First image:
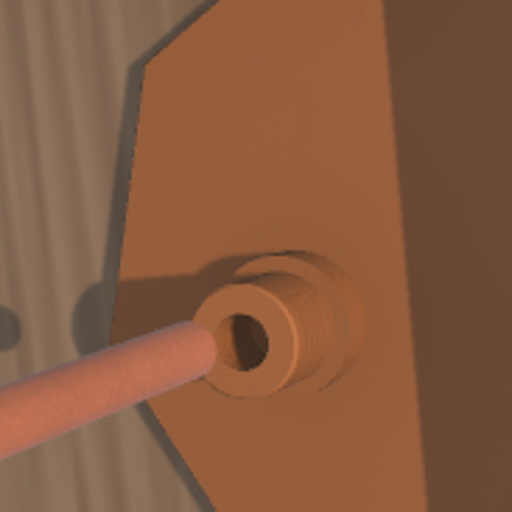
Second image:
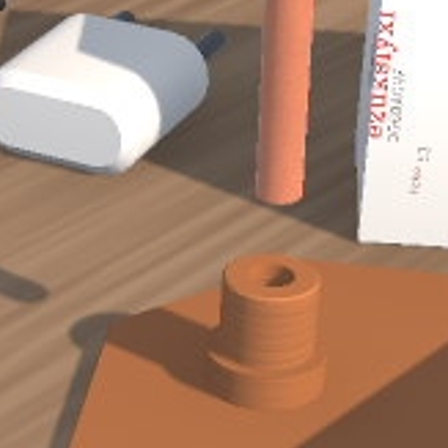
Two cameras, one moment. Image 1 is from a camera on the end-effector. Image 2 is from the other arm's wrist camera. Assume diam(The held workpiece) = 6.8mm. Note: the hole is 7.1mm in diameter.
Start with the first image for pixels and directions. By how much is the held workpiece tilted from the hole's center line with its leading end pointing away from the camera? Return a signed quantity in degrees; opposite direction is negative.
-1
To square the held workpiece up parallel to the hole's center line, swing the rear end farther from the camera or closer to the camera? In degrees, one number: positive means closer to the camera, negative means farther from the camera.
1
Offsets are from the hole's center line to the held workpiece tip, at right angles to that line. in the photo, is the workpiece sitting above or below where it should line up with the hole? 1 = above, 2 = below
1
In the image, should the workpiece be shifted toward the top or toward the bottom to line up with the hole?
Toward the bottom
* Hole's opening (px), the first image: (241, 342)
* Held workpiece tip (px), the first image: (189, 349)
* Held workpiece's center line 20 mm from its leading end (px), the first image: (105, 381)
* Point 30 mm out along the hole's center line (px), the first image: (126, 386)
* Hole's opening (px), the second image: (271, 275)
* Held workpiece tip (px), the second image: (278, 193)
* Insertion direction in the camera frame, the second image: [-0.05, 0.84, 0.54]
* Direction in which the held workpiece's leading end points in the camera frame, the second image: [-0.03, 0.84, 0.54]
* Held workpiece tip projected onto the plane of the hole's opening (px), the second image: (272, 271)
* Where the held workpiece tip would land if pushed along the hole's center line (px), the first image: (235, 332)
